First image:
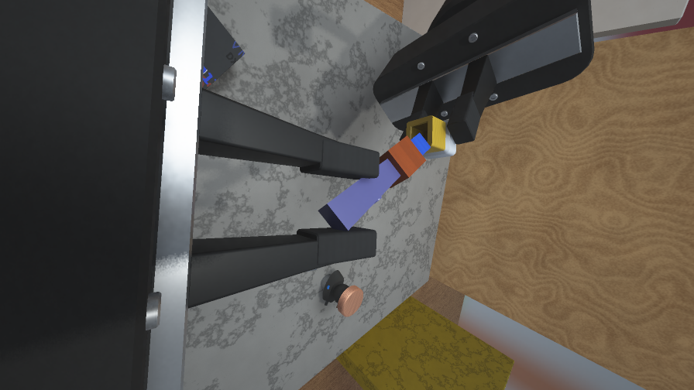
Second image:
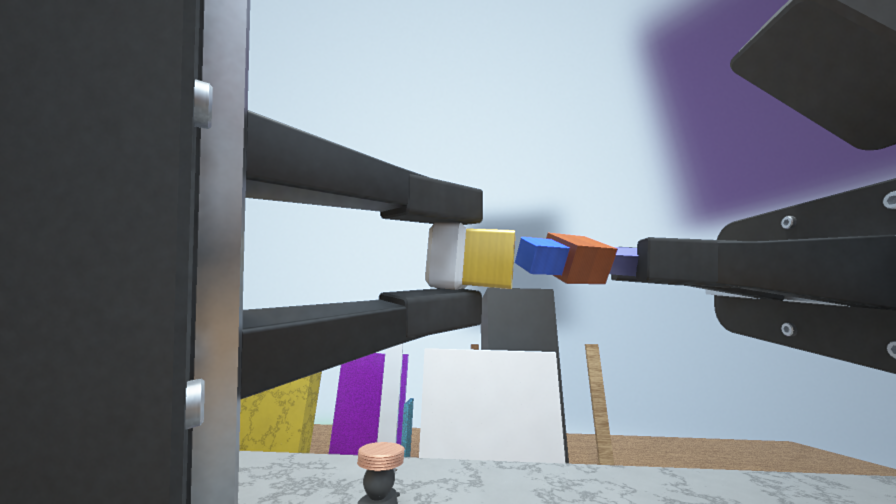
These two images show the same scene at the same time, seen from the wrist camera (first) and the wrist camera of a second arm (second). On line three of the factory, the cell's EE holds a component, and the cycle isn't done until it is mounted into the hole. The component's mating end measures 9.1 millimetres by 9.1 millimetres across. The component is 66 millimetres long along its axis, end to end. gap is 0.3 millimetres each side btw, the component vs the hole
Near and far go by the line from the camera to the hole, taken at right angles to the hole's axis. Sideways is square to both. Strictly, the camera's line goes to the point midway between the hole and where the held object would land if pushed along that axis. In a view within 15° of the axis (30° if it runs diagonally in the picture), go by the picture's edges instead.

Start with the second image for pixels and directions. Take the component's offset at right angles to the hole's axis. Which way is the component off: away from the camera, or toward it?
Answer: away
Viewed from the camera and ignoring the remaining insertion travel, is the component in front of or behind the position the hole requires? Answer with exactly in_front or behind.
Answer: behind
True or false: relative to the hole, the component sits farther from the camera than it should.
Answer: True
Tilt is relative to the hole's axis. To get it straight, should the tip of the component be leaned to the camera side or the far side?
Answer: Lean it 35° to the far side.
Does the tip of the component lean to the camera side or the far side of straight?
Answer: It leans to the camera side, by 35°.
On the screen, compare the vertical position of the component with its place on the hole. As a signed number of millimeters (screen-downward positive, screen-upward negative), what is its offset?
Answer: -2.1 mm
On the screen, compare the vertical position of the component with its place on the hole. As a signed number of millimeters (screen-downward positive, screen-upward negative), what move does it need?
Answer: +2.1 mm
